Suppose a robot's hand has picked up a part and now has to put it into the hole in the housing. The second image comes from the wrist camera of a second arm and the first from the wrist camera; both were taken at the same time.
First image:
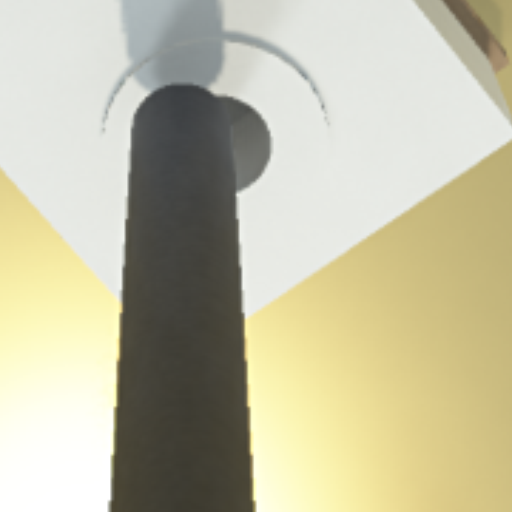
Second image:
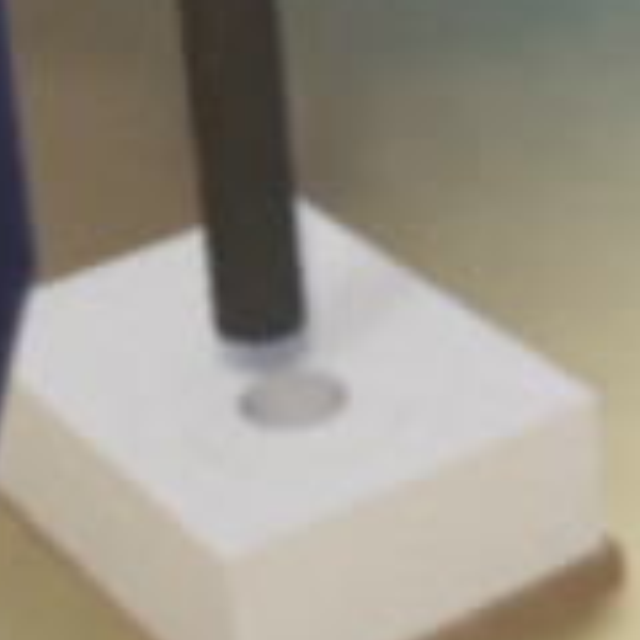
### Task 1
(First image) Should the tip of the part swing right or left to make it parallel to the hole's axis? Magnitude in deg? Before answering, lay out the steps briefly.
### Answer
Tip at (182, 129)
50 mm back along its center line: (182, 388)
If it were straight, that would be at (182, 388)
The difference has a component of 0.0 px left
At about 11.76 px/mm, that's 0.0 / 11.76 = 0.0 mm
Its tail end leans asin(0.0 / 50) = 0° that way
Final answer: 0 degrees

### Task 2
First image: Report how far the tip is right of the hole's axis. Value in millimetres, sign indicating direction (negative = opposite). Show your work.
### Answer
Tip at (182, 129), hole at (215, 146)
Gap along the axis ≈ 7.5 mm
Pushed straight in, it lands at (182, 101)
Its miss has a component of 32.8 px left
Scale that way ≈ 8.64 px/mm
Offset = 32.8 / 8.64 = 3.8 mm
Final answer: -3.8

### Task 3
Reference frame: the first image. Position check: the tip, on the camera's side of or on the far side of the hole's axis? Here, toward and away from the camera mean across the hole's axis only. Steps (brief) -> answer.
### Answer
The first image: tip at (182, 129), hole at (215, 146)
The second image: tip at (259, 320), hole at (293, 400)
Let g be the gap along the axis, d the offset away from the first image's camera, and s the offset to the right in the first image
s ≈ -3.8 mm
In the first image it looks -2.0 mm out along the axis: 0.44 g + 0.9 d + 0.02 s = -2.0
In the second image it looks 9.7 mm out along the axis: 0.85 g - 0.52 d - 0.06 s = 9.7
Solving: g = 7.6 mm, d = -5.8 mm
Final answer: Camera's side
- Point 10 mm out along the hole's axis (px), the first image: (217, 186)
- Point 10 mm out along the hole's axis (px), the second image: (286, 326)
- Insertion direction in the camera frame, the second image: [0.05, 0.91, 0.42]
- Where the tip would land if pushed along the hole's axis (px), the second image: (265, 375)

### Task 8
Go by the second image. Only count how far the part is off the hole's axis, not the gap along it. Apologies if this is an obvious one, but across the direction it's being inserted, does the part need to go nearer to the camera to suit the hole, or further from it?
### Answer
nearer

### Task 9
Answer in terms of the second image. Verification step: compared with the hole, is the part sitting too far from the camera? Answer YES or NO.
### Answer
YES
